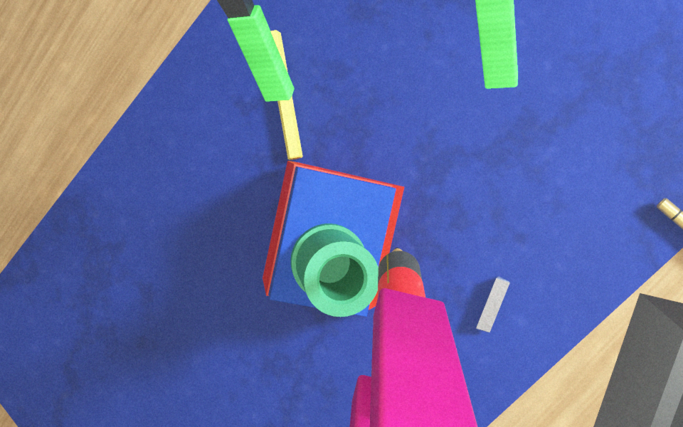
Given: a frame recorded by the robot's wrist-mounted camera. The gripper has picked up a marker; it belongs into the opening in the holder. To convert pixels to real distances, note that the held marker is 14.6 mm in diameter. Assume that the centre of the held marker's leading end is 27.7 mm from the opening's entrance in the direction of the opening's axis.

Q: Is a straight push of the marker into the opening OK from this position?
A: Not yet. Tilt the marker's back end 12.9° to the right and 5.2° toward the top of the picture, pivoting on its leading end. Move the marker 17.0 mm to the left and 17.7 mm toward the bottom of the picture. Then slide it straight in.
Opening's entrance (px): (342, 279)
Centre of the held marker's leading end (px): (397, 248)
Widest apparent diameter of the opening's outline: 45 px
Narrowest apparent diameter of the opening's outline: 43 px
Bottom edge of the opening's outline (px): (342, 301)
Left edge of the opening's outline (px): (319, 280)
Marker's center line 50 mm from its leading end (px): (400, 290)
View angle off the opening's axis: 15.9°
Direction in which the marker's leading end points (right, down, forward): [0.06, -0.21, 0.98]
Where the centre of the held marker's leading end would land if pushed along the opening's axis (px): (381, 237)
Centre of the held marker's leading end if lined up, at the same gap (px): (354, 295)
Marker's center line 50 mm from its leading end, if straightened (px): (436, 276)
